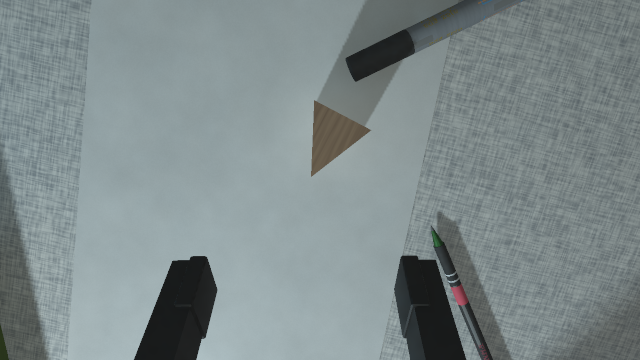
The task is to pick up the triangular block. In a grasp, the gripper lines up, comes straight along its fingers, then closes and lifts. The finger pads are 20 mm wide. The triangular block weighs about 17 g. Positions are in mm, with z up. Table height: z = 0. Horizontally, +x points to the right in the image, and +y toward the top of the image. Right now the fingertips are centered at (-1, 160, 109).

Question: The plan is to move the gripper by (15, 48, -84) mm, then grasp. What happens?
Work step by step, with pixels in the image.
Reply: Open fingertips: (275, 141) and (396, 141)
Their height above the table: 25 mm
Way in: clear.
The fingers overlap it by 22 mm from their tips.
Width at the pads: 33 mm
Once gripped, the pads press on it head-on.
Weight: about 17 g
Center of mass: (331, 134)
The pads can hold that.
Answer: It's held firmly, and lifts cleanly.

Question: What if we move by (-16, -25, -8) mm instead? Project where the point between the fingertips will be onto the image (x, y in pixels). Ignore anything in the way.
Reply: (269, 320)

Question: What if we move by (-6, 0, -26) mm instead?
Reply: (294, 250)

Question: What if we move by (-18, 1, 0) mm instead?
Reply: (260, 270)

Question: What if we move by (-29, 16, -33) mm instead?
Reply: (247, 214)

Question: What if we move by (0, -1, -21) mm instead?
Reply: (307, 255)

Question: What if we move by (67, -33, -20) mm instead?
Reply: (451, 321)

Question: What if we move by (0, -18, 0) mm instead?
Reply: (305, 314)

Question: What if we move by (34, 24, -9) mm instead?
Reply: (387, 209)
